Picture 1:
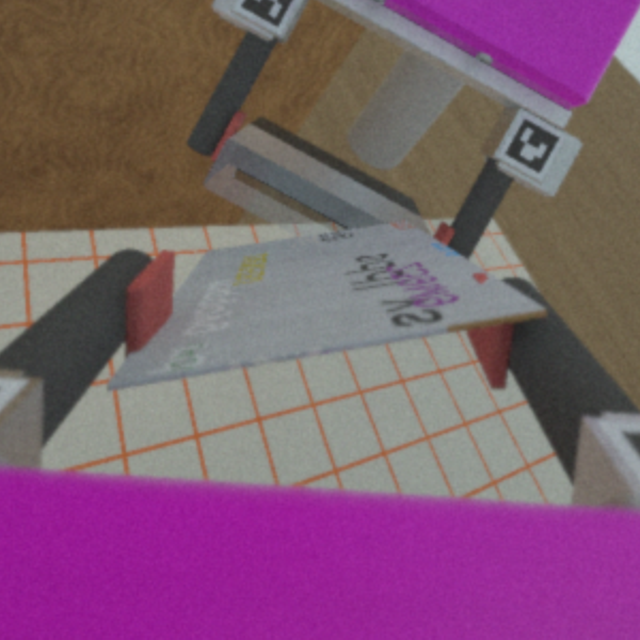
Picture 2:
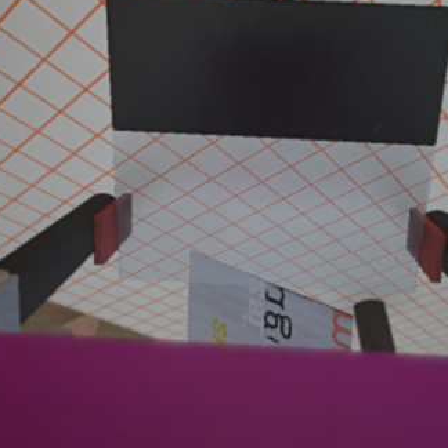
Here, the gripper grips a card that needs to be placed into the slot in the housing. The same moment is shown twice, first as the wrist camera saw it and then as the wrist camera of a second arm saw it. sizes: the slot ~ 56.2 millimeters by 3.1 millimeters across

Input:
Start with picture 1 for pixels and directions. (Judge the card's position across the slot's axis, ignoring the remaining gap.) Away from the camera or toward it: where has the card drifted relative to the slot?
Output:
Away from it
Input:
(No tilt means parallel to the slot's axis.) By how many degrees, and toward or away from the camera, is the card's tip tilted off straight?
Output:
9.3 degrees, away from the camera.
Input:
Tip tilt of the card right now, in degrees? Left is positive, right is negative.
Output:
+4.0°
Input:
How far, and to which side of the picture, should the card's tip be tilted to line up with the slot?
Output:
4.0° to the right
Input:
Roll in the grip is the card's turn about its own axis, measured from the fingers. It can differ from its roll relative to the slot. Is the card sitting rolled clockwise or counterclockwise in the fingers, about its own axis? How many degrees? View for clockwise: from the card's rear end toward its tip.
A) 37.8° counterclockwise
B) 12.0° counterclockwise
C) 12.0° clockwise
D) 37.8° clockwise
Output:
B
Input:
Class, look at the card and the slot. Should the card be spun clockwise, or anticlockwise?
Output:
clockwise
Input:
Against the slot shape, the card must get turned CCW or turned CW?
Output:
CW
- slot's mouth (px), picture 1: (323, 220)
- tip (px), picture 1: (308, 236)
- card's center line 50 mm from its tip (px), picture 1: (319, 280)
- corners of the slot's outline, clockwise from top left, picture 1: (237, 167), (412, 262), (407, 271), (232, 177)
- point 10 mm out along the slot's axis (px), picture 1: (322, 230)
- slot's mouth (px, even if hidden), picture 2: (267, 265)
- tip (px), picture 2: (259, 277)
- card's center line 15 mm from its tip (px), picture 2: (256, 332)
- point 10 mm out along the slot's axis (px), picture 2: (265, 300)
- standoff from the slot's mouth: 6.5 mm
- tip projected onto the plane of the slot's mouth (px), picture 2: (260, 255)
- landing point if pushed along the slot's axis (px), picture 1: (310, 229)
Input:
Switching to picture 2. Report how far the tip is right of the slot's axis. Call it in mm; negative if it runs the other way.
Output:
-1.9
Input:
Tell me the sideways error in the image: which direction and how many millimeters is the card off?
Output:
Left, 1.9 mm
